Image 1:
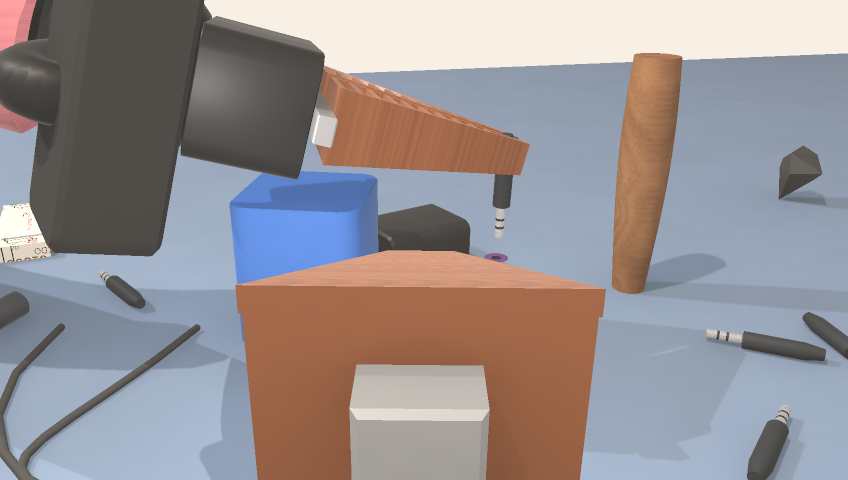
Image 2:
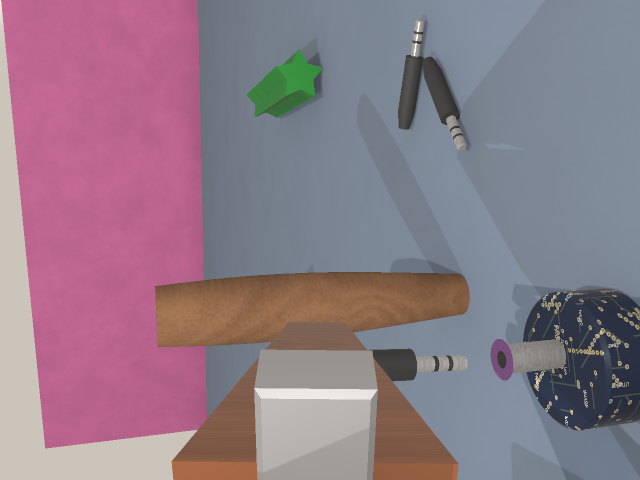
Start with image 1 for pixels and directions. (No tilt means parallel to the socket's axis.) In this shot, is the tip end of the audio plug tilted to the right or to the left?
It's tilted to the left.
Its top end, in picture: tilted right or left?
right
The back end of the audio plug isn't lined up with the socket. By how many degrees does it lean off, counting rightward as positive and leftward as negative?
+2°
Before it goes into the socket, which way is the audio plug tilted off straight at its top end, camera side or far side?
Camera side
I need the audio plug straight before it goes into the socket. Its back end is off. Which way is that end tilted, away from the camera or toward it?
Toward the camera.
